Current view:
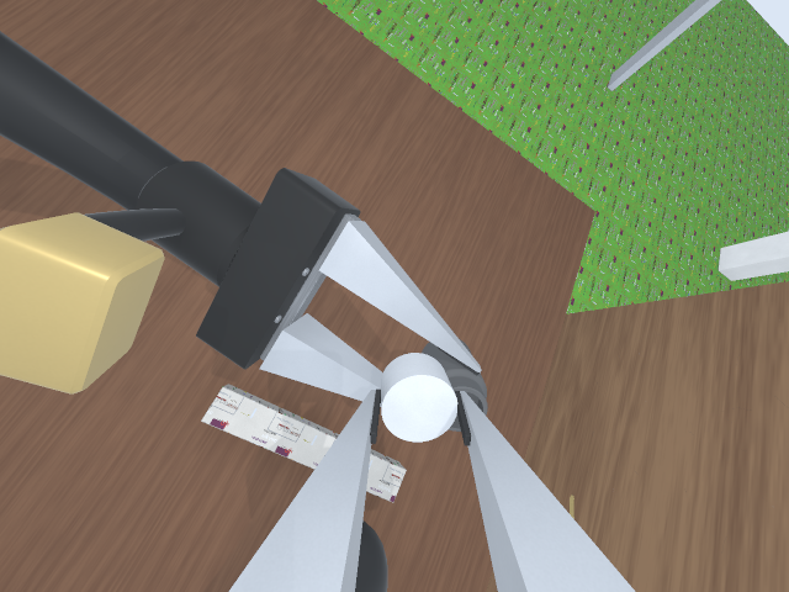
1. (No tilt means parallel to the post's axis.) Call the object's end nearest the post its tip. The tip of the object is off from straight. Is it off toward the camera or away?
away
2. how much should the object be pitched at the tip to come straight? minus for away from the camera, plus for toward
+3°
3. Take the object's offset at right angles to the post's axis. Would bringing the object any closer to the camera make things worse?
Yes
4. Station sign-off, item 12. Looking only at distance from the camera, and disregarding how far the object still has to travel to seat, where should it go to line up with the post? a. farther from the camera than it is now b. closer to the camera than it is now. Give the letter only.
a
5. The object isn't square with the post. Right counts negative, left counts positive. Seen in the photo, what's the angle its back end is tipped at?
-5°
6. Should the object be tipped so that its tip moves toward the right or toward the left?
Its tip should move toward the right.
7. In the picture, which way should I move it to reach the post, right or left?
right
